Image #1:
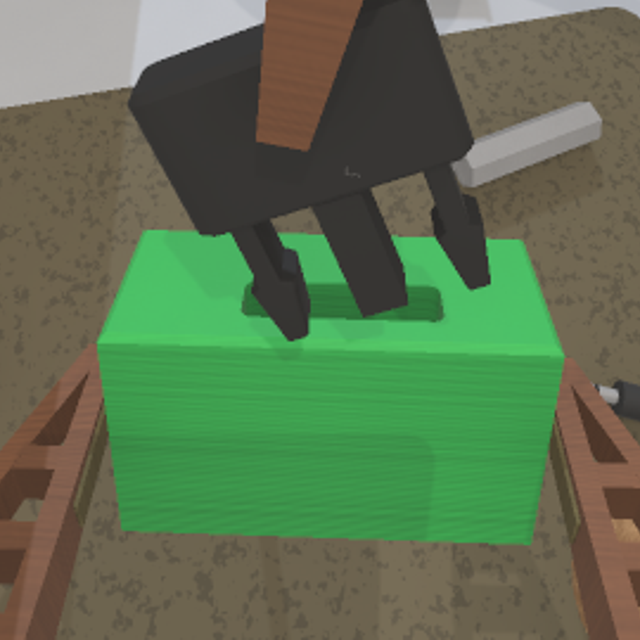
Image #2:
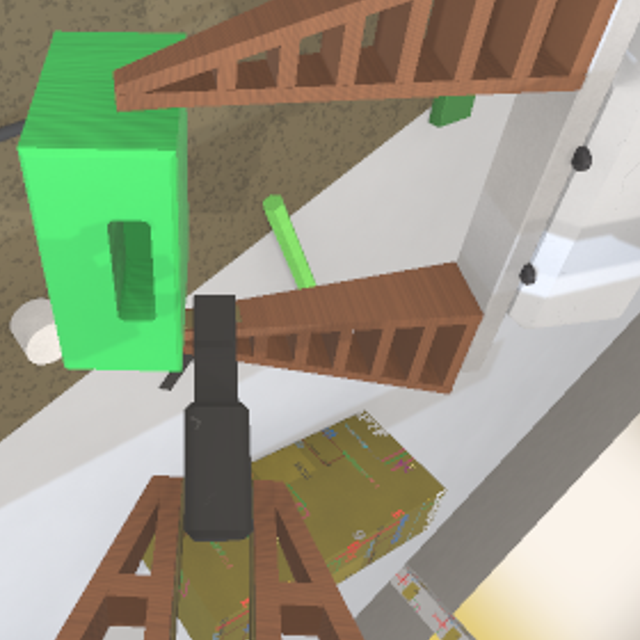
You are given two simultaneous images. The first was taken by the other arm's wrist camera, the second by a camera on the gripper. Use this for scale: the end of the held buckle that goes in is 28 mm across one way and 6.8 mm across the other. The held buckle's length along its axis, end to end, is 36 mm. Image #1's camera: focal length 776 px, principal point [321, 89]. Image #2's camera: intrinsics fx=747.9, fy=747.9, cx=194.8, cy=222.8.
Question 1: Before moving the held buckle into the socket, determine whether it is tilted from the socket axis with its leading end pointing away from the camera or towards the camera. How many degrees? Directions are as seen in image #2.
towards, 21.6°
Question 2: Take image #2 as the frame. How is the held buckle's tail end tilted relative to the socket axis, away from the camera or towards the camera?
away
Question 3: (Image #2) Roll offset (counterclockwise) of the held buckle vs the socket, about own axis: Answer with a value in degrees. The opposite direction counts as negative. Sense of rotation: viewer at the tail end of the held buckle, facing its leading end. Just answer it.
0.3
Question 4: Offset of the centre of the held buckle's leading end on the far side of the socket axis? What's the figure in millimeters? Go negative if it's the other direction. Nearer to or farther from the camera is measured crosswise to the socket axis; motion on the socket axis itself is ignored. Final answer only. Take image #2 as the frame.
-6.0
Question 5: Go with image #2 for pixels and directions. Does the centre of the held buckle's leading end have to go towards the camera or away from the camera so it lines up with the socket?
away
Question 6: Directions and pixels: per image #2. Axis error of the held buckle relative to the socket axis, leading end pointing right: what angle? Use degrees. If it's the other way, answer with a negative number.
-3.7
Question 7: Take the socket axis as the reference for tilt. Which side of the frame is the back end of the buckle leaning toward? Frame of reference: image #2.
Right
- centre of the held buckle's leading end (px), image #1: [385, 294]
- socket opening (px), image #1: [342, 300]
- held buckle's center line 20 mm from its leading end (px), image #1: [326, 161]
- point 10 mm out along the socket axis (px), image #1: [343, 244]
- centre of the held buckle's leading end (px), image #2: [213, 317]
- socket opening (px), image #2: [133, 274]
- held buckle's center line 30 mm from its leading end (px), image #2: [216, 497]
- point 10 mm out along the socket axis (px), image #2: [128, 314]
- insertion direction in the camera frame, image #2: [0.03, -0.70, 0.71]
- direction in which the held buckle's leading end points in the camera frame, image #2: [-0.01, -0.92, 0.40]
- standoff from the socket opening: 14.0 mm
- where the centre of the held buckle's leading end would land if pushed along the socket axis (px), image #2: [214, 259]
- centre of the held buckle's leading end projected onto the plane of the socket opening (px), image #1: [380, 382]
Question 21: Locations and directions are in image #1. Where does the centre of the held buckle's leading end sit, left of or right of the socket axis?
right
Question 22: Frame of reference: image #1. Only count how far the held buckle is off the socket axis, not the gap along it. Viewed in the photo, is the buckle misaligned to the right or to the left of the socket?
Right
